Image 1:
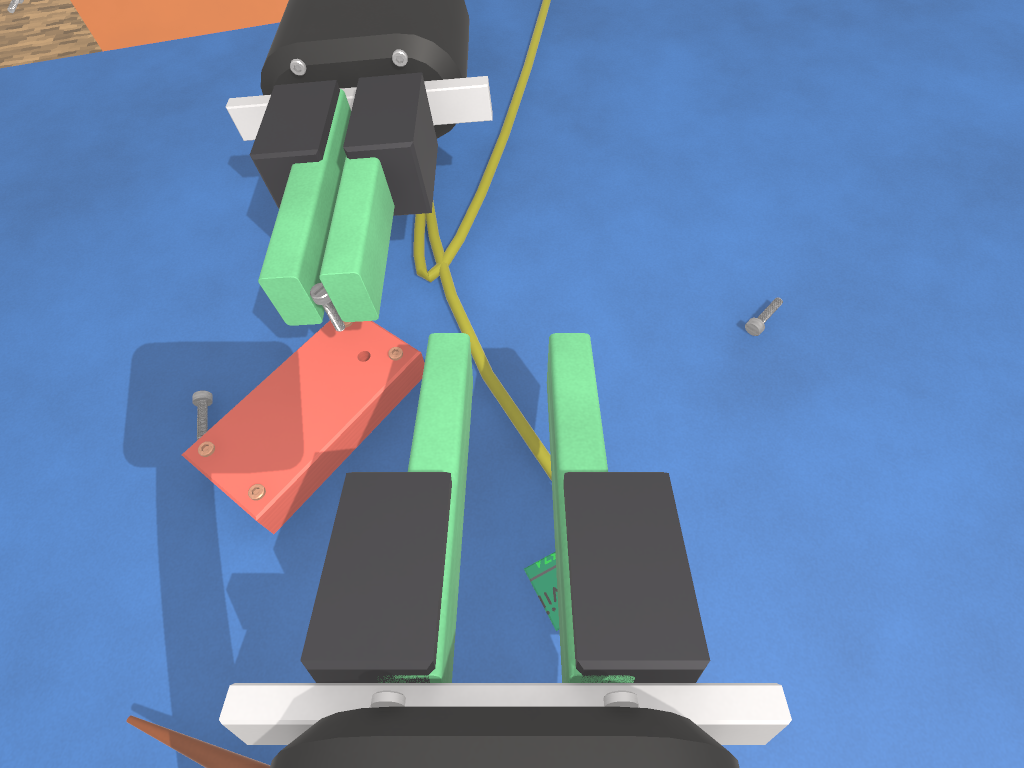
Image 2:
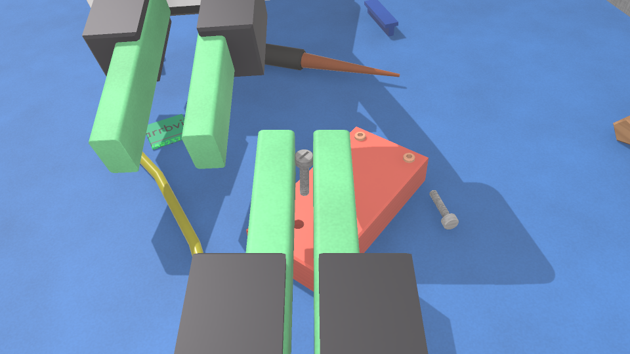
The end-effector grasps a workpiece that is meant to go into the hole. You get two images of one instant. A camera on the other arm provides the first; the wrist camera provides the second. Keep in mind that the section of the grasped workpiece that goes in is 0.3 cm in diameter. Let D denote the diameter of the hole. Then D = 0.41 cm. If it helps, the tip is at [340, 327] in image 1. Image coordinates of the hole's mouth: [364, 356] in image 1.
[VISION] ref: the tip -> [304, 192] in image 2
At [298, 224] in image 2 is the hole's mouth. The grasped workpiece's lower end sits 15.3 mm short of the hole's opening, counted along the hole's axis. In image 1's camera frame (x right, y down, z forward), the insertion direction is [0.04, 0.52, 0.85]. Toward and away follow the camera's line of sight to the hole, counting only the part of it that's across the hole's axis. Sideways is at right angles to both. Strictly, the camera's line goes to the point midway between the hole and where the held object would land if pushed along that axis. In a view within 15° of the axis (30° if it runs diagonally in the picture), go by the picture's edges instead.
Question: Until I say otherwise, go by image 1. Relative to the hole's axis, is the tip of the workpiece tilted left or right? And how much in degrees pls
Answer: right, 2°
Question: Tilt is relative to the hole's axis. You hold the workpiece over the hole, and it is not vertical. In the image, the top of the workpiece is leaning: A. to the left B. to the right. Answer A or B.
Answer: A
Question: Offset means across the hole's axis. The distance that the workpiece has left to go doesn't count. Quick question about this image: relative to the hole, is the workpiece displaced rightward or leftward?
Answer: It's displaced leftward.
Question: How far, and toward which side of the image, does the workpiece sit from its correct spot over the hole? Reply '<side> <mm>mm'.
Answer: left 2.7mm
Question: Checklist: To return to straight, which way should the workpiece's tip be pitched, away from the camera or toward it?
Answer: The tip should be pitched 2° away from the camera.
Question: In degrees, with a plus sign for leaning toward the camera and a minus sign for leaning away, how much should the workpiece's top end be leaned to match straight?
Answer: +2°
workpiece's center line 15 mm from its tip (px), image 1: [322, 293]
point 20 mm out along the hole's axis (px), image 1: [346, 317]
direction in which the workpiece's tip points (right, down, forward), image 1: [0.08, 0.53, 0.84]
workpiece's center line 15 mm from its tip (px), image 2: [304, 159]
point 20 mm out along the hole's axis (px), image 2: [294, 183]
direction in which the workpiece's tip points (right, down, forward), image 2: [0.00, 0.70, 0.71]
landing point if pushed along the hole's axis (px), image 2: [306, 223]
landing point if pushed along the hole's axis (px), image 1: [354, 357]
